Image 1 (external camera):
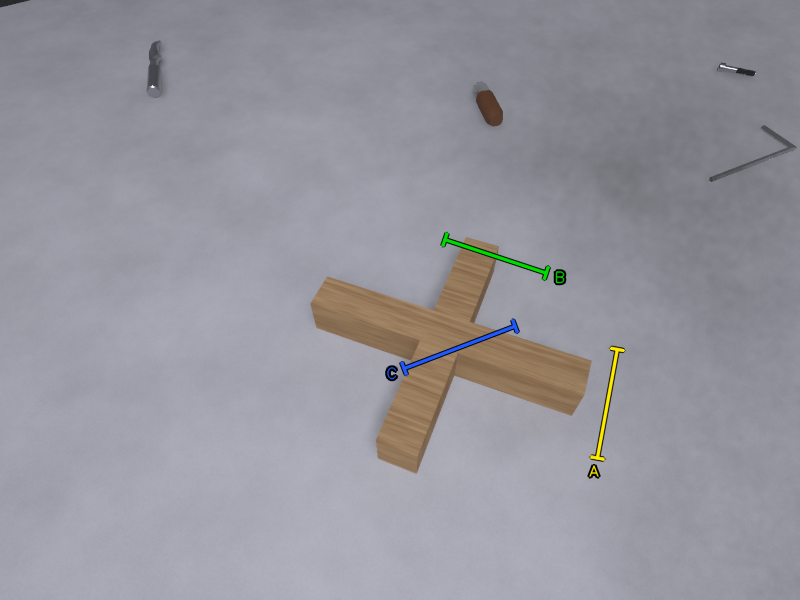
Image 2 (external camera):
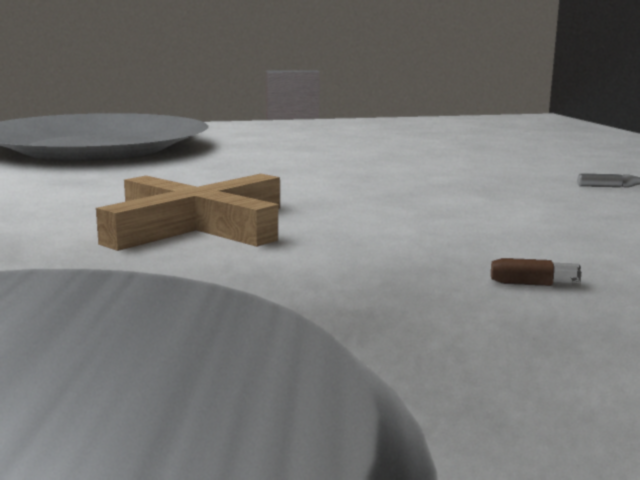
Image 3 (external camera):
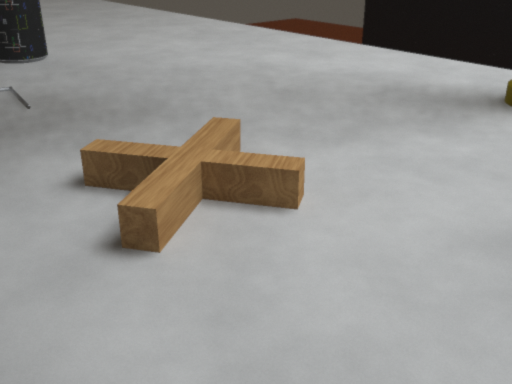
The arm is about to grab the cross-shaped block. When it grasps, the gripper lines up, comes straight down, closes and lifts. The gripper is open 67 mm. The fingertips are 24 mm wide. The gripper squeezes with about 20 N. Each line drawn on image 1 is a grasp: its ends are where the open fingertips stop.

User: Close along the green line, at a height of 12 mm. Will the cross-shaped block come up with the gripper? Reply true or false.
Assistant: true
